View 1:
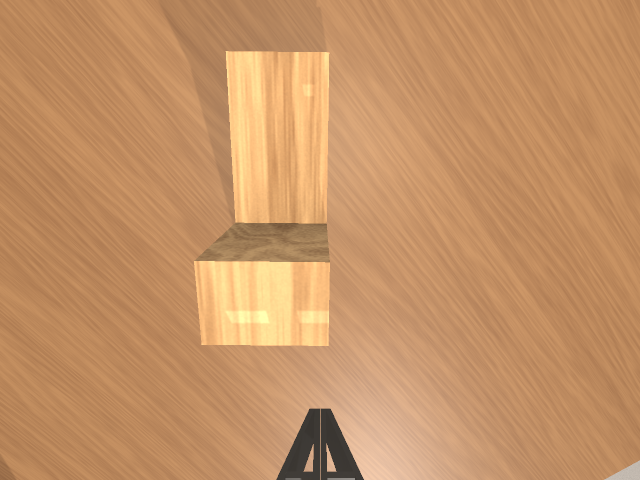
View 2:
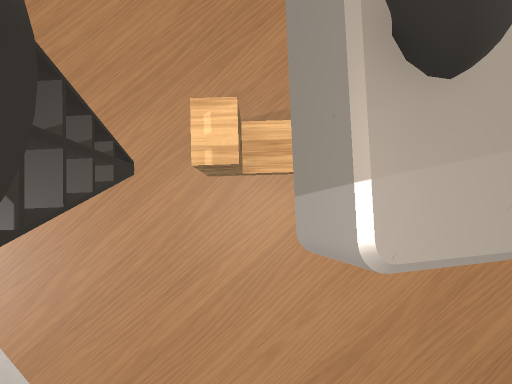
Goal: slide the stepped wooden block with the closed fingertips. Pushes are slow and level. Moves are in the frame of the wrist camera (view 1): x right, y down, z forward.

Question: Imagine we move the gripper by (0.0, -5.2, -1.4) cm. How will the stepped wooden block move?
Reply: It slides, and turns counterclockwise by about 10° (seen from above).

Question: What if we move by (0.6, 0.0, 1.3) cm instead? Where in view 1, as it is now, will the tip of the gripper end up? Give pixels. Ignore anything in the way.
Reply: (337, 406)

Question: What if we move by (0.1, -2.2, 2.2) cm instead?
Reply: (323, 341)

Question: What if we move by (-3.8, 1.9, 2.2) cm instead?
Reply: (228, 440)

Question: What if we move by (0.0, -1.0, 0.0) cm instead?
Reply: (320, 394)

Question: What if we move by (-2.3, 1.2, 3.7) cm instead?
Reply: (269, 407)

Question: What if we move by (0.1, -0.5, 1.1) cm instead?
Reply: (323, 393)
